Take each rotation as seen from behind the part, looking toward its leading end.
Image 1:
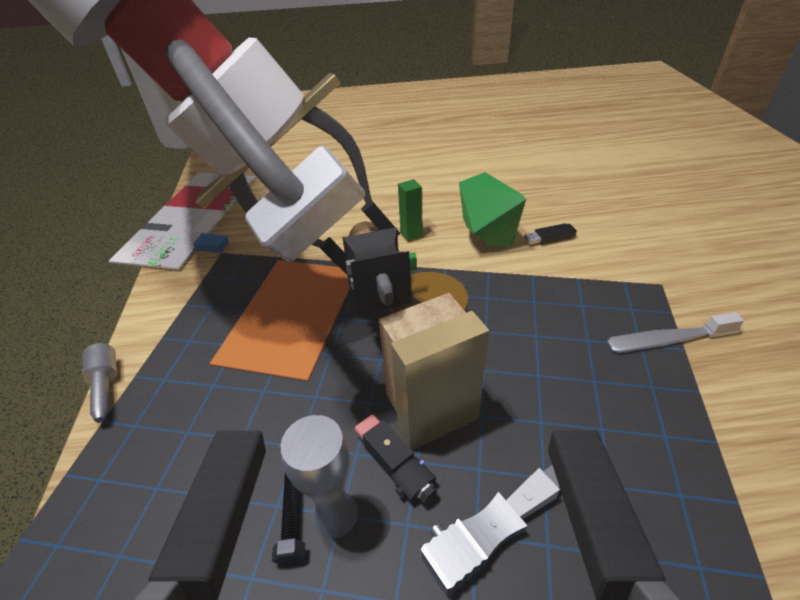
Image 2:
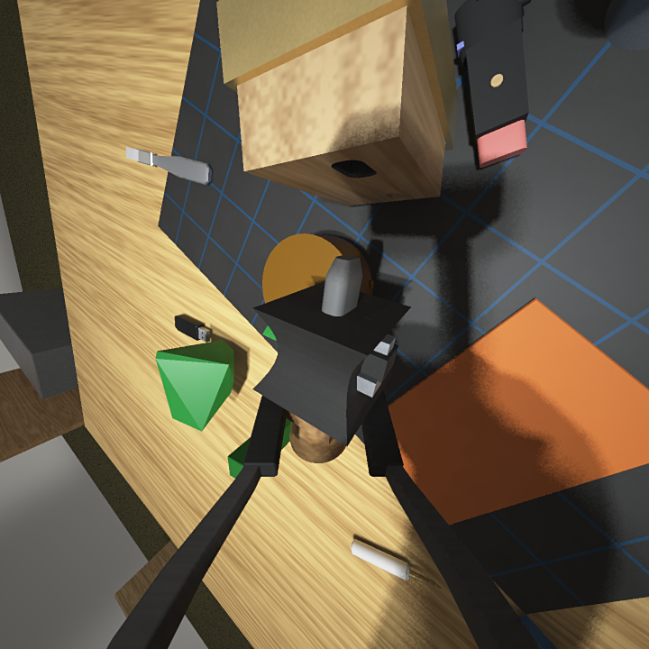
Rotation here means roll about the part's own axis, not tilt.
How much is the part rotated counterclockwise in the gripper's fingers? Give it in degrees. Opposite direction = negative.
32
